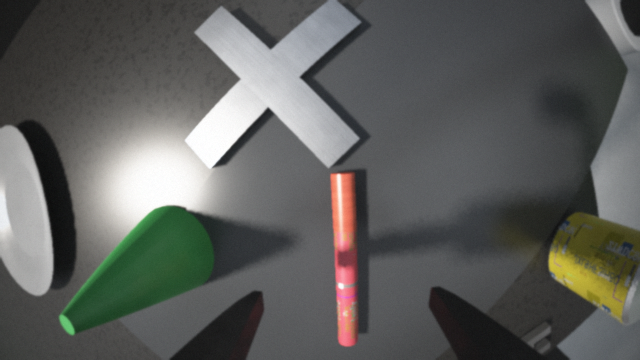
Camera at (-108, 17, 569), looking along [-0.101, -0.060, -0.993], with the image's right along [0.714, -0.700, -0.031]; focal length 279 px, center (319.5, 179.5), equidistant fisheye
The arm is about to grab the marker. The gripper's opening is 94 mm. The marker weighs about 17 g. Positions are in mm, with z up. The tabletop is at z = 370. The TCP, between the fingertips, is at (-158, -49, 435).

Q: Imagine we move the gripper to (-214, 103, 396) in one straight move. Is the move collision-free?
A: Yes

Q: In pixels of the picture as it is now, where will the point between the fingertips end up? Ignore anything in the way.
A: (142, 169)

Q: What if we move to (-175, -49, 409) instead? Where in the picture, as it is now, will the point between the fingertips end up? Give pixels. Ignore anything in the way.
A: (325, 296)

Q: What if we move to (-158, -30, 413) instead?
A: (323, 264)

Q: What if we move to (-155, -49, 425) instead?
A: (350, 290)

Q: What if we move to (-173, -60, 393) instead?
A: (338, 292)

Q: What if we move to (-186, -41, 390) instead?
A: (306, 284)

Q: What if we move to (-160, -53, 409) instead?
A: (346, 286)

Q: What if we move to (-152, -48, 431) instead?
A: (353, 291)
